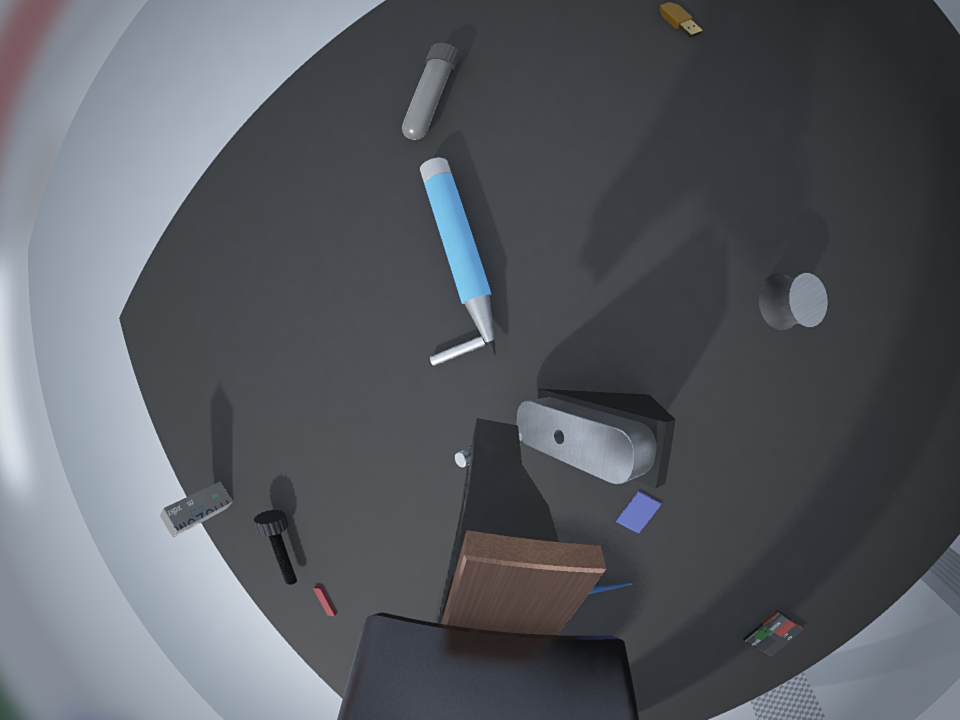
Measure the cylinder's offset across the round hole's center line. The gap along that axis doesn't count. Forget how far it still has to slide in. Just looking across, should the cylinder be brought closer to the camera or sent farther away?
closer

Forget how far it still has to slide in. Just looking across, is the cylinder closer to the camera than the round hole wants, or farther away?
farther away

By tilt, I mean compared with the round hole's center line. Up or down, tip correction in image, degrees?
Down 10°

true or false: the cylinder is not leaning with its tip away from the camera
false

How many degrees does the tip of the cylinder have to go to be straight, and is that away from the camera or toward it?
12°, toward the camera

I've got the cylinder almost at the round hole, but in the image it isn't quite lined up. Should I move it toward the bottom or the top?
bottom

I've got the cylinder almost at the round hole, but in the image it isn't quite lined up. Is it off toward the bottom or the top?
top

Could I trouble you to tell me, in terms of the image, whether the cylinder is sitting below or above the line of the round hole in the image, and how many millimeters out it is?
Above, 4.5 mm
